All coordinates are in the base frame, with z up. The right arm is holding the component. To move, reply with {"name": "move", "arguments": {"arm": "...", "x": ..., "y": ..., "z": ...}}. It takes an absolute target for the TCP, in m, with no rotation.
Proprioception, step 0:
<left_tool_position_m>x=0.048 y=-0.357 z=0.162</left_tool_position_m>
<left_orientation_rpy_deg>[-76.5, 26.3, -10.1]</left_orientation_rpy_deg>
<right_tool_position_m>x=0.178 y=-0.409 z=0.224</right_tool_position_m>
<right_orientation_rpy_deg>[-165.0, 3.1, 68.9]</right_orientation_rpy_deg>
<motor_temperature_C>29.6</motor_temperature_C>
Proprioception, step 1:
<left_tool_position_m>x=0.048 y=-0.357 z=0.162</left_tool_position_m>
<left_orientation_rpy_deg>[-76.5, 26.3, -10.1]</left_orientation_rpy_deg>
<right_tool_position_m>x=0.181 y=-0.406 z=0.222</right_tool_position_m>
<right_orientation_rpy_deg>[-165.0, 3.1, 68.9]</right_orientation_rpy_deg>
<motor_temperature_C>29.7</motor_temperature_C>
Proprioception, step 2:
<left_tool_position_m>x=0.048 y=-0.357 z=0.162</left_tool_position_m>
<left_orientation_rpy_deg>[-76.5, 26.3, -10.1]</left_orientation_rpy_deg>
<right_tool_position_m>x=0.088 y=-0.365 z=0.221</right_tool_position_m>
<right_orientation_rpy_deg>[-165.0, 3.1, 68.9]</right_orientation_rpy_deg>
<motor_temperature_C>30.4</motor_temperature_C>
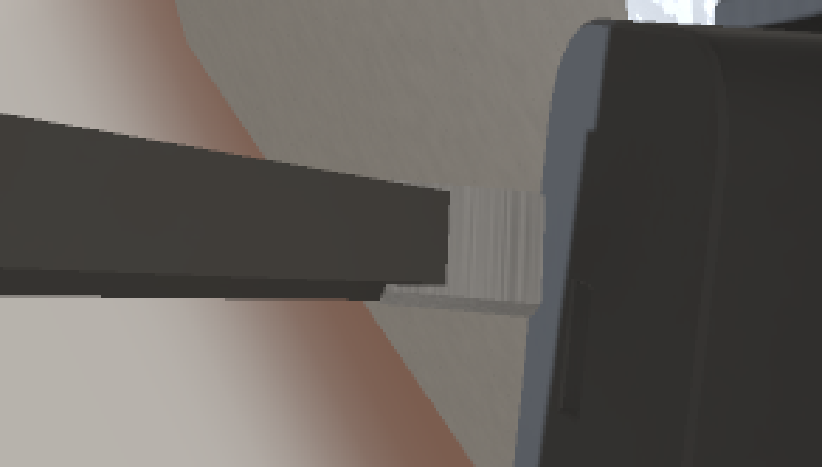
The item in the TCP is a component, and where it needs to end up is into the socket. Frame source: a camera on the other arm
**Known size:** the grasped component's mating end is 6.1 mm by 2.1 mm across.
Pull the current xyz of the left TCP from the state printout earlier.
x=0.048 y=-0.357 z=0.162
